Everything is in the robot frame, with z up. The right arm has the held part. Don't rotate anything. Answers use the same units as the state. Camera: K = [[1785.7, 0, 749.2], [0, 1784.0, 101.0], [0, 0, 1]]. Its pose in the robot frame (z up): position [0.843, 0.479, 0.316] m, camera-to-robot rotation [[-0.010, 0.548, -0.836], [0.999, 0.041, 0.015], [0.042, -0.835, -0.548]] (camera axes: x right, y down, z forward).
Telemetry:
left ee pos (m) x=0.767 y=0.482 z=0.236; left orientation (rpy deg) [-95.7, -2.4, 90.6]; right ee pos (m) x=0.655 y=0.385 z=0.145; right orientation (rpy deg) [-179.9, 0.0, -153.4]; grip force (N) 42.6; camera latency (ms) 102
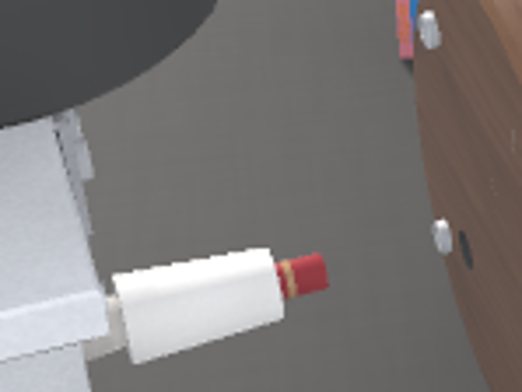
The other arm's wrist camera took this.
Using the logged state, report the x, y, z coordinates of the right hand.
x=0.655 y=0.385 z=0.145
